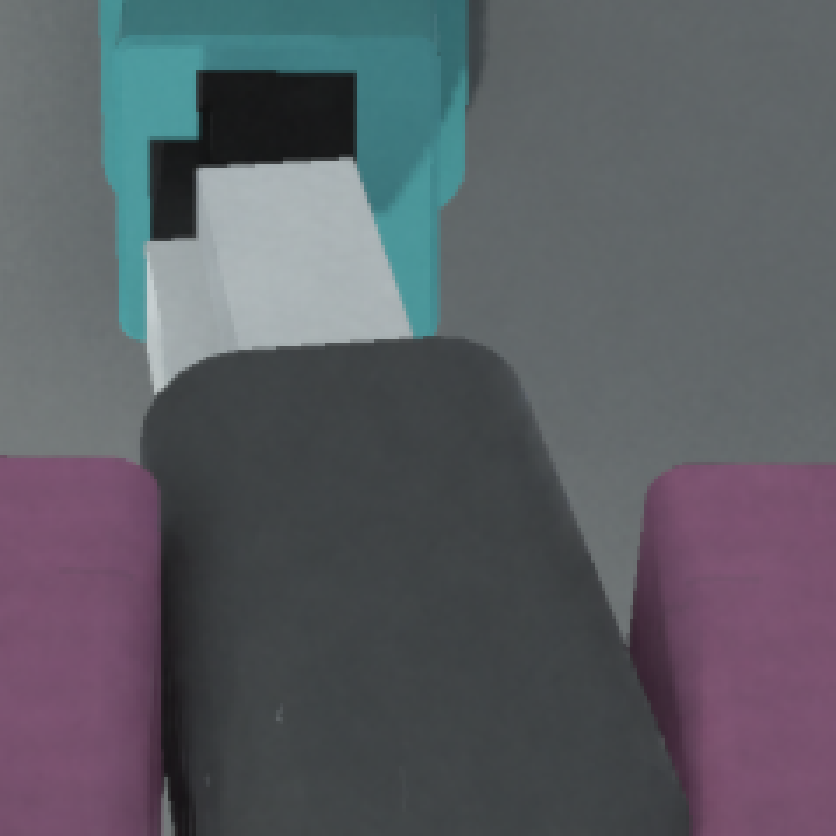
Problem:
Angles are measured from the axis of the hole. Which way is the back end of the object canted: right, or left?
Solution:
It's canted right.
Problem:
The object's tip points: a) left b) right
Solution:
a
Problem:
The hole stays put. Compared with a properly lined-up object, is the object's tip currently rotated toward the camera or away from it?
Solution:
The tip is rotated 2.5° toward the camera.
